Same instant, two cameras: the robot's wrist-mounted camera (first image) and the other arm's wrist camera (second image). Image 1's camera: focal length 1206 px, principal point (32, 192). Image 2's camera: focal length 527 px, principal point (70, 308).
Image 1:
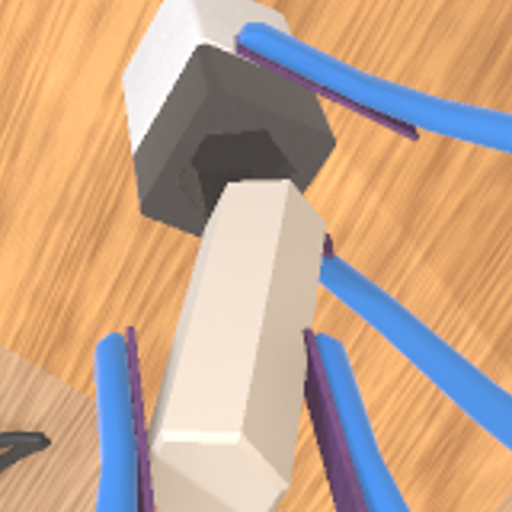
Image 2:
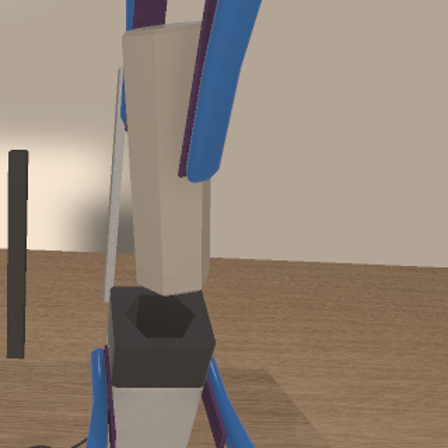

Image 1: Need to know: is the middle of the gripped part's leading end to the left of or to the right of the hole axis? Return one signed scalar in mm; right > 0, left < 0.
2

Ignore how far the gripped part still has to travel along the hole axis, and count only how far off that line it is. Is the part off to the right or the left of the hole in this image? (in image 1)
The right

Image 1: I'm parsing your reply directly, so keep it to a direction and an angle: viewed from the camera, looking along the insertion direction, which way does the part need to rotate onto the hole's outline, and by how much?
clockwise 7°

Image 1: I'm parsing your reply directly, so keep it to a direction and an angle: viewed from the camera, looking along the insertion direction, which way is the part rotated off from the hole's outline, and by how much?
counterclockwise 7°

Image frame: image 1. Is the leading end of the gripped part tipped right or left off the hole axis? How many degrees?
Right, 15°

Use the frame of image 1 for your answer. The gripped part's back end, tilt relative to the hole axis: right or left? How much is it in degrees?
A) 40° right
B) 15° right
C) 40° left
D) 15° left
D

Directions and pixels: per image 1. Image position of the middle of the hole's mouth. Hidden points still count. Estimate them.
(236, 176)

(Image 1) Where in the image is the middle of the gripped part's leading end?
(265, 222)

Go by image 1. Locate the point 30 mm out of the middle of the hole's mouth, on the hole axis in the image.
(274, 318)

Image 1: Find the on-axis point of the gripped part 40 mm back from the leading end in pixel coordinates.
(218, 444)

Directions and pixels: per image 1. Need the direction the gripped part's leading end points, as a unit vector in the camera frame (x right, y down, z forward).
[0.27, -0.52, 0.81]

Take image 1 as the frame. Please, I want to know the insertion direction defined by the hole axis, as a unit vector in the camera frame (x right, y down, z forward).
[0.00, -0.54, 0.84]

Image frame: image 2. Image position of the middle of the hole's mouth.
(160, 314)

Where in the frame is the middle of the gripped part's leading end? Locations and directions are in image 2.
(173, 280)

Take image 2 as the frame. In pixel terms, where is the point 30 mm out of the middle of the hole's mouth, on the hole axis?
(179, 196)

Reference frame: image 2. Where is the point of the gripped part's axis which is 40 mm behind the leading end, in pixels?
(168, 65)

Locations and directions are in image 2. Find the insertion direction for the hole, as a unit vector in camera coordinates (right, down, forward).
[0.00, 0.72, 0.69]

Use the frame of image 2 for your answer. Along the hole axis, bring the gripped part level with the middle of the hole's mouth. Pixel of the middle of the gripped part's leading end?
(166, 320)

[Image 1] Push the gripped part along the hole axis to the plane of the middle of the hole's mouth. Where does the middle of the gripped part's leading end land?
(251, 174)
